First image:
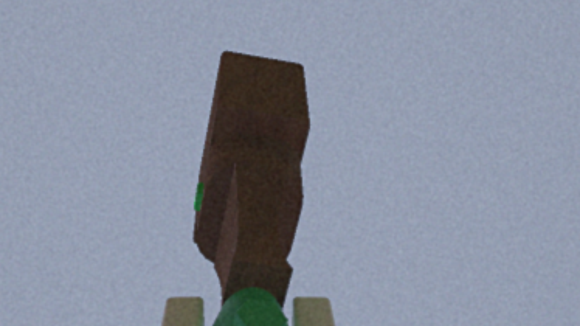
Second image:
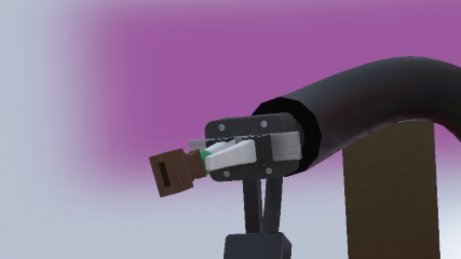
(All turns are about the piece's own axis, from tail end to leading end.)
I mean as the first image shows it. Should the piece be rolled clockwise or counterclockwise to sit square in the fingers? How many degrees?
Counterclockwise, 10.5°
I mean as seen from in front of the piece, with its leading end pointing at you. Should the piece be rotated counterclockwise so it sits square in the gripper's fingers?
No
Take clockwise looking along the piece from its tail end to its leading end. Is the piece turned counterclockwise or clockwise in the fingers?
Clockwise
